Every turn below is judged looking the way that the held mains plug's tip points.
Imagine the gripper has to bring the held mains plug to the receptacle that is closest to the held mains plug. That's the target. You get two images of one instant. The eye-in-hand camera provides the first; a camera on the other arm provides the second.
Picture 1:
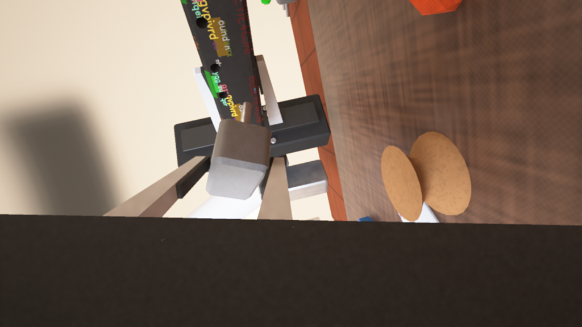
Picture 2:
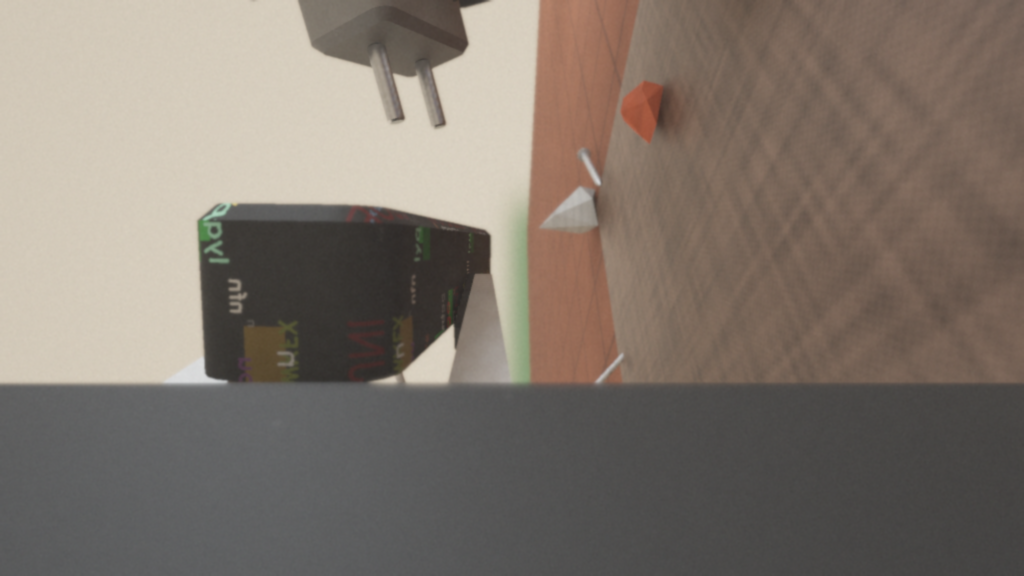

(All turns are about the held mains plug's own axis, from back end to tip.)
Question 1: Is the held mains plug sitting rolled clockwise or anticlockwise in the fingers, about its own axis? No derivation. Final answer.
clockwise
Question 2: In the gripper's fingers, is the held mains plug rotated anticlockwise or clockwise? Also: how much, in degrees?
clockwise, 21.1°
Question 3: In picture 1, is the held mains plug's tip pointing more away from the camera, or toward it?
away
